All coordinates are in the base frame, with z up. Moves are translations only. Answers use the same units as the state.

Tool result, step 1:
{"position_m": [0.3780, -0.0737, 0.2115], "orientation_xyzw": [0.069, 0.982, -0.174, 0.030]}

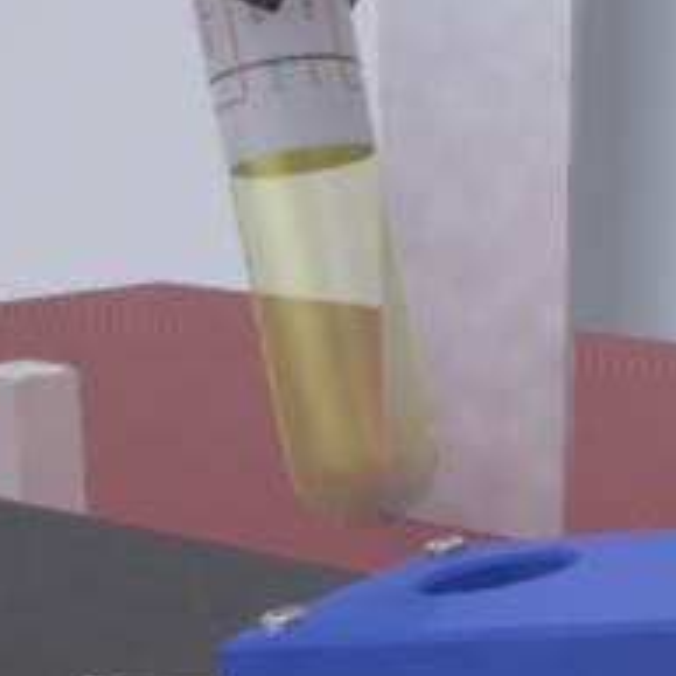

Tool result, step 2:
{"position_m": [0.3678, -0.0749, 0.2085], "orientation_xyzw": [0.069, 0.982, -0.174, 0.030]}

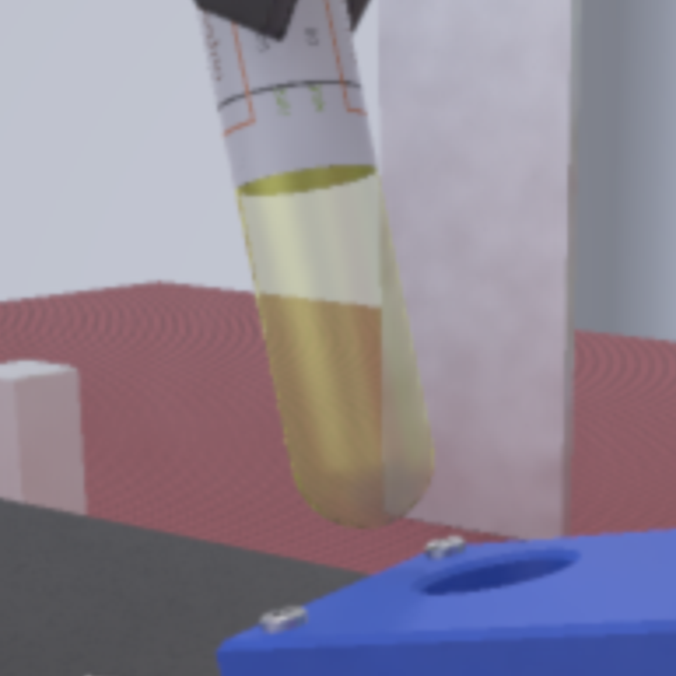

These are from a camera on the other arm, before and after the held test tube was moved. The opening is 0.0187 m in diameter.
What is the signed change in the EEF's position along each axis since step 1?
[-0.0102, -0.0012, -0.0030]
